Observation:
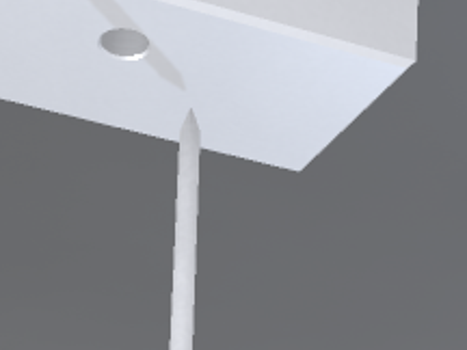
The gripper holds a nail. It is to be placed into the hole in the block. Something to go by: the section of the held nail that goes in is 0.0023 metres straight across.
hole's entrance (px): [124, 44]
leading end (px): [190, 109]
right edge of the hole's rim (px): [148, 46]
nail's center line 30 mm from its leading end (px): [181, 331]
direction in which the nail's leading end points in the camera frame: [0.08, -0.88, 0.47]
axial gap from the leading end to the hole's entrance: 0.0018 m
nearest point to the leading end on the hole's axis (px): [122, 59]
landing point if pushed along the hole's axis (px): [192, 95]

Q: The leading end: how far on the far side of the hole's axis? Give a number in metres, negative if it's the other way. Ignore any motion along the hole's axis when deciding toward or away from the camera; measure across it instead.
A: +0.0089

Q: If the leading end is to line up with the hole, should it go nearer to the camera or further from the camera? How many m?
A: nearer, 0.0089 m

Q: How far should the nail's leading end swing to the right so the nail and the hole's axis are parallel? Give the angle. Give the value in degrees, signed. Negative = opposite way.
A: +1

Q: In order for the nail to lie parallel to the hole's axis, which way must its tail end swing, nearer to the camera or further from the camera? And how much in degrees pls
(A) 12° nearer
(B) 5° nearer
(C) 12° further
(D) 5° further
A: C

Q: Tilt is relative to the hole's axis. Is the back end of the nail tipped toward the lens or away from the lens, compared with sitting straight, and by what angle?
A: Toward the lens, 12°
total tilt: 12°
